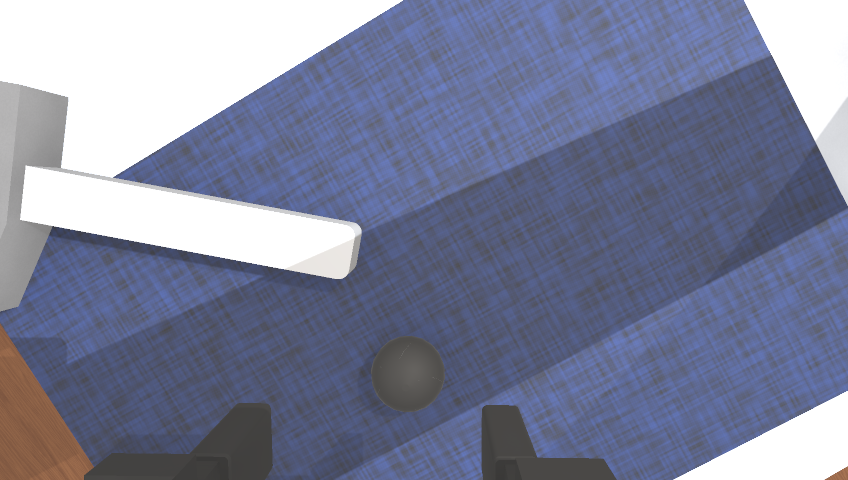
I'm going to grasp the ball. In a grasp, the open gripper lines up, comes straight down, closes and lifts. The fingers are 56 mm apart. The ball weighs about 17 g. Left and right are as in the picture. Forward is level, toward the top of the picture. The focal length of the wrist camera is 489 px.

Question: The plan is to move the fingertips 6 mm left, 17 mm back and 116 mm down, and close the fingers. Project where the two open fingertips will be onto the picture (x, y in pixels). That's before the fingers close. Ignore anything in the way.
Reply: [338, 356] and [448, 356]

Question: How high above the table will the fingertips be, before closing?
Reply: 22 mm

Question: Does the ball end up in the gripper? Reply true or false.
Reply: true

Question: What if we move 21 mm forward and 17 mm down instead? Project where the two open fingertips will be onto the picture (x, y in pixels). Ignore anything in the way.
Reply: [289, 341] and [476, 342]

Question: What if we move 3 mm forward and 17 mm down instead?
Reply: [290, 400] and [476, 401]

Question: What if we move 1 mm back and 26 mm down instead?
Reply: [299, 400] and [473, 401]

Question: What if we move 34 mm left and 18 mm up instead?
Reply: [102, 472] and [340, 475]

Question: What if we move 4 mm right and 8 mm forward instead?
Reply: [286, 406] and [496, 408]

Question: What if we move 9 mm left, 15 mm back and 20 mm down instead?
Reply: [267, 450] and [446, 452]
